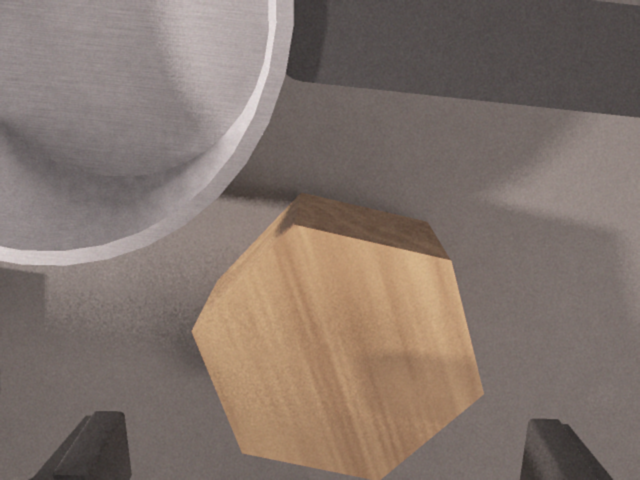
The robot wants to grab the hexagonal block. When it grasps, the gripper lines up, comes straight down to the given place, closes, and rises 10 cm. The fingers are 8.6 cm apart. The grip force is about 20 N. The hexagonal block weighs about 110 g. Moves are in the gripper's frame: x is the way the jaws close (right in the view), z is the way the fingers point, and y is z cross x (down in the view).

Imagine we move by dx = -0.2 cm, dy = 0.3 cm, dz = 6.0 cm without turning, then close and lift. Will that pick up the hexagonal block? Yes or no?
No

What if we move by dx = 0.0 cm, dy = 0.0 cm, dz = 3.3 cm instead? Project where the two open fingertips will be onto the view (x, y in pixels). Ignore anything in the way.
[170, 365] and [483, 371]

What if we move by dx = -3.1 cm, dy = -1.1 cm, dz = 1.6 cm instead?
[20, 358] and [375, 363]

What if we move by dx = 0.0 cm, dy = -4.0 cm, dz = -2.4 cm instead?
[50, 330] and [606, 339]

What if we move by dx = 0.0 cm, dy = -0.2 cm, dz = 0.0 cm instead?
[128, 436] and [524, 443]

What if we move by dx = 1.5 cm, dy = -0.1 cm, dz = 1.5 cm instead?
[211, 401] and [566, 407]
